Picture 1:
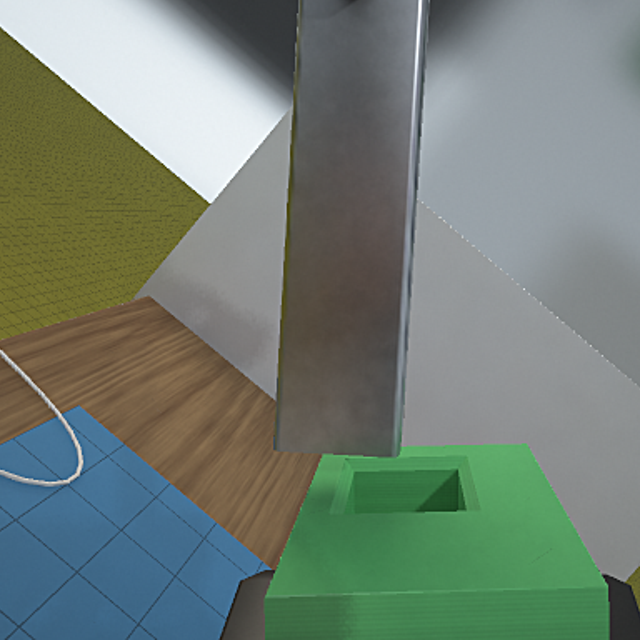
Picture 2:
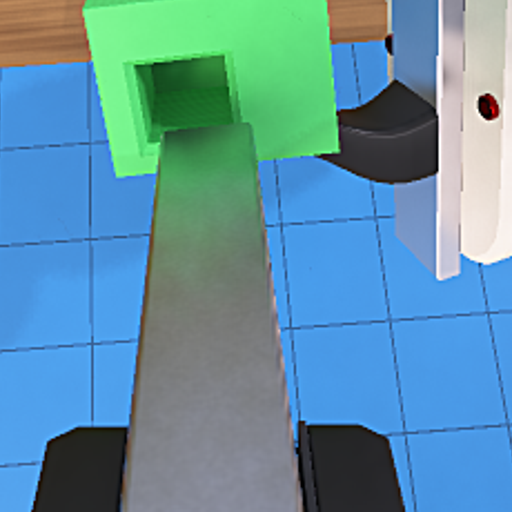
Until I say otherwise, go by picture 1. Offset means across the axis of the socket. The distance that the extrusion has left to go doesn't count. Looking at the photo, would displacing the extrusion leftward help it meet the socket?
No
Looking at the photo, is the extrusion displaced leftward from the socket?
Yes
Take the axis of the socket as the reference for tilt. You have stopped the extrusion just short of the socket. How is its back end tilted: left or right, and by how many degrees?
Right, 4°
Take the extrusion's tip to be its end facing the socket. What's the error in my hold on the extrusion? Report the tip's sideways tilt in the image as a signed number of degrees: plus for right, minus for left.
-4°
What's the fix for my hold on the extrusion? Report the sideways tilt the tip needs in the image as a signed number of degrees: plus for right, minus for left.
4°
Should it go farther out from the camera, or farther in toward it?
Farther out from the camera, 3.0 mm.
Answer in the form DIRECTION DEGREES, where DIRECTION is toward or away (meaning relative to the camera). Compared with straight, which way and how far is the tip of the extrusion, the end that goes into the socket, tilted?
away 2
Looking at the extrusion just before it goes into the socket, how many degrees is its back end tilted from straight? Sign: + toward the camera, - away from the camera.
+2°
